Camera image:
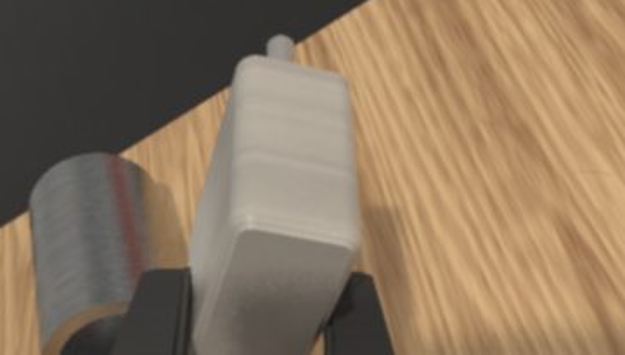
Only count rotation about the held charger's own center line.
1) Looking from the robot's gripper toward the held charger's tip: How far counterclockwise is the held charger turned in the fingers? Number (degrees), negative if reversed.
-14.5
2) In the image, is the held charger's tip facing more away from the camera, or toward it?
away
